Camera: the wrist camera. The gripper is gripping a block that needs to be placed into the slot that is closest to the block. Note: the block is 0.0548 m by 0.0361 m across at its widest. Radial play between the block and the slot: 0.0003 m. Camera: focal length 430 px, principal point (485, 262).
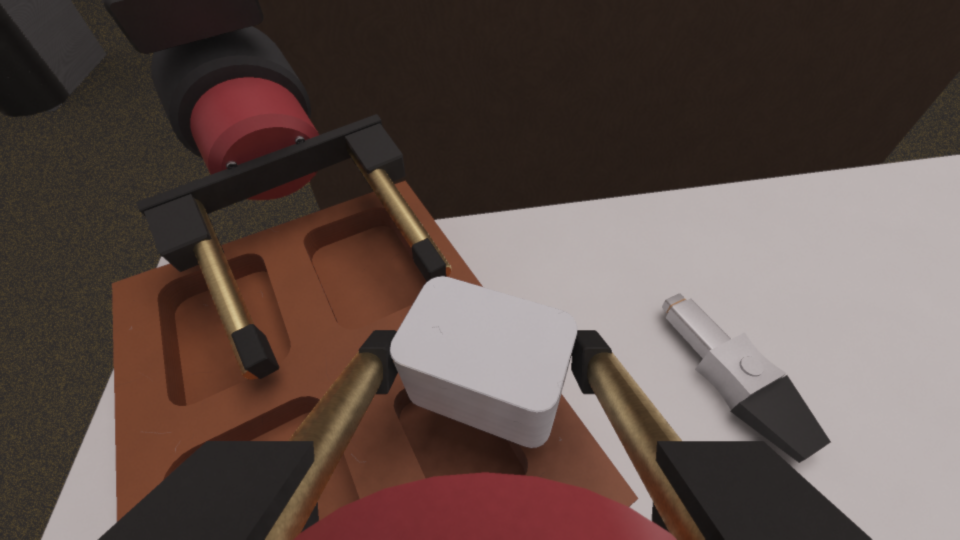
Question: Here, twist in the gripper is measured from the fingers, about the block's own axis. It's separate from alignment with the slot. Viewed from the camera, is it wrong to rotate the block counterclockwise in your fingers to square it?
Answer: No

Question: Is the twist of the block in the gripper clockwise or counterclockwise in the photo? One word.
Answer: clockwise

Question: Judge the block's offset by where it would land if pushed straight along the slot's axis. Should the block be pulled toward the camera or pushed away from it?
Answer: pulled

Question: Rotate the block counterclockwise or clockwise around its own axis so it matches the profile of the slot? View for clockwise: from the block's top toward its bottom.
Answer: Clockwise

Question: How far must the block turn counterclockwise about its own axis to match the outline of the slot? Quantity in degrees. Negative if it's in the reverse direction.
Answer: -39

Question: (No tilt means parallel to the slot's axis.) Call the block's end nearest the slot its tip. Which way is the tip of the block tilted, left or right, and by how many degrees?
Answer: Right, 2 degrees

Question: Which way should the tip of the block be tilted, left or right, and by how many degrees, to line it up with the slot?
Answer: Left, 2 degrees

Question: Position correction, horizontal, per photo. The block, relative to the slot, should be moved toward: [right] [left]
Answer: Left

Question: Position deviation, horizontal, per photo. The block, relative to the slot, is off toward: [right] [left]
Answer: Right

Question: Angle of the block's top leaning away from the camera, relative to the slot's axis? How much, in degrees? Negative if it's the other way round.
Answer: -1
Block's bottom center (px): (487, 380)
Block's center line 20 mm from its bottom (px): (485, 355)
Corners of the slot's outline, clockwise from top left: (388, 396), (465, 356), (535, 471), (448, 528)
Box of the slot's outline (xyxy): [388, 356, 535, 528]
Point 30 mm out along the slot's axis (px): (453, 401)
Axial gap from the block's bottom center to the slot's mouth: 21 mm
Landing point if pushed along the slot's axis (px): (487, 402)
